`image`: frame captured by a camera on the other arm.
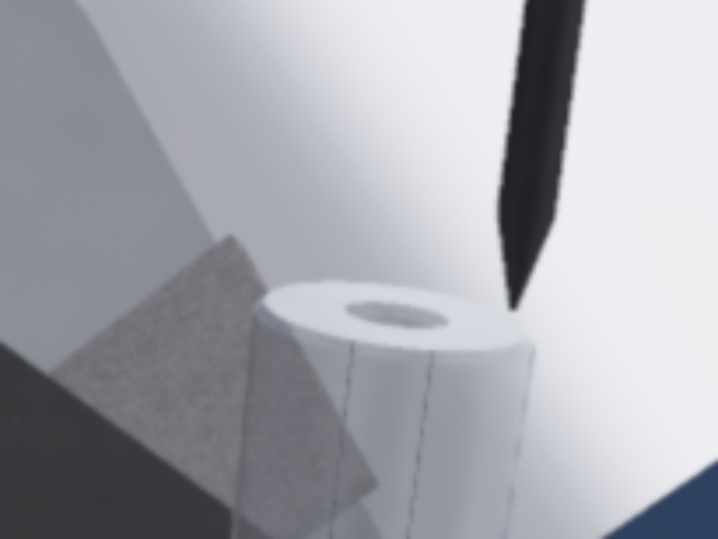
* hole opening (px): (396, 315)
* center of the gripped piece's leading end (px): (512, 311)
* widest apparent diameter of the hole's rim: 82 px
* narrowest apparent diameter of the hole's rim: 18 px
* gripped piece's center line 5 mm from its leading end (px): (532, 166)
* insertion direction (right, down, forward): [-0.12, 0.89, 0.44]
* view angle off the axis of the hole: 77 deg
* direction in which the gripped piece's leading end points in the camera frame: [-0.13, 0.96, 0.24]
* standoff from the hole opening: 1.0 mm
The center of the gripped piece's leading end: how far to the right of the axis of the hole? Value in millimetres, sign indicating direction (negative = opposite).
4.1
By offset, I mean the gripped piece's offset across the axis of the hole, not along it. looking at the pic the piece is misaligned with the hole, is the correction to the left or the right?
to the left
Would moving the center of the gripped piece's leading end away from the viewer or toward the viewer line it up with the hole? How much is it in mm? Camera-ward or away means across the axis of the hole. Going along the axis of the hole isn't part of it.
away, 1.3 mm
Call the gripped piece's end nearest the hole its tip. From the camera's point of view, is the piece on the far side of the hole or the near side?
The near side
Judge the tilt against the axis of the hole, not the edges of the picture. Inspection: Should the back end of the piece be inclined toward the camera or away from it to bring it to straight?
The back end should be inclined 12° toward the camera.
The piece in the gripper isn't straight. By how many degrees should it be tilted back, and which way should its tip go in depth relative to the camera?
12°, tip away from the camera
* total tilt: 12 deg
